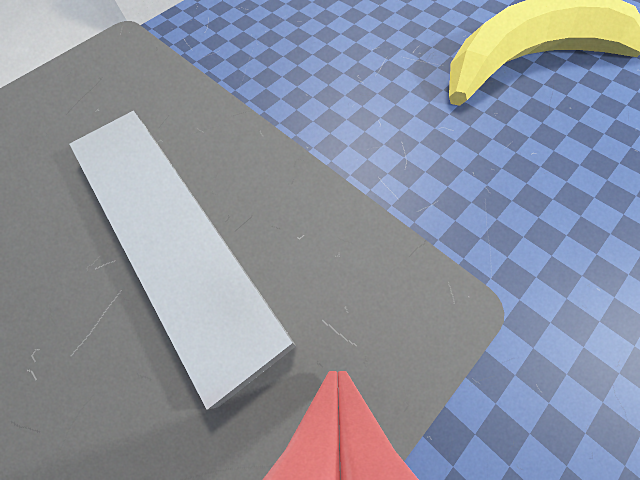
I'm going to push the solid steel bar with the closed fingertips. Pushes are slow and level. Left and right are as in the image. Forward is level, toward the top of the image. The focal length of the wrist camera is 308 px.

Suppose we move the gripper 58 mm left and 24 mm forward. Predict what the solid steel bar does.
It slides, and turns clockwise by about 10° (seen from above).
